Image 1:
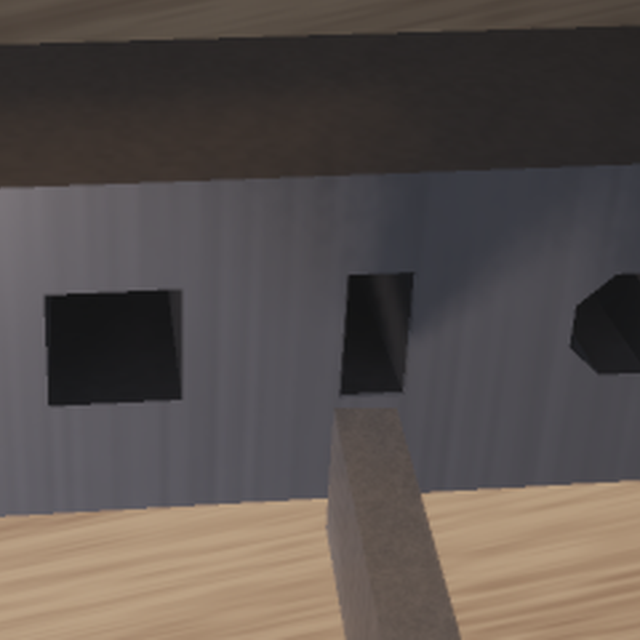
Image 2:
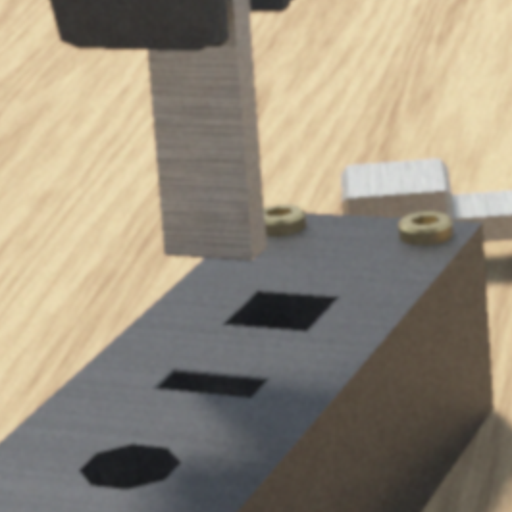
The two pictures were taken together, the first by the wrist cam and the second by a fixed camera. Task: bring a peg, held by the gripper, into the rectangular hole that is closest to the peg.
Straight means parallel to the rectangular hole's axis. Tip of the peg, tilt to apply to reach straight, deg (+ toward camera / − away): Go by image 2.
-3°
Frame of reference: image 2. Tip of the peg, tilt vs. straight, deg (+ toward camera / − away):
3°
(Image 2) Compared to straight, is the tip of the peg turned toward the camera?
Yes
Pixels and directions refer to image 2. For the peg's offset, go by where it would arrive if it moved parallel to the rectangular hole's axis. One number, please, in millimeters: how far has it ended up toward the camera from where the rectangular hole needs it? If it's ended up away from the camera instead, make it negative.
-4.0 mm
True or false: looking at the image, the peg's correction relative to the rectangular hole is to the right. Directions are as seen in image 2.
False
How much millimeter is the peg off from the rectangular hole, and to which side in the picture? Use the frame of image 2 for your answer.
1.9 mm to the right
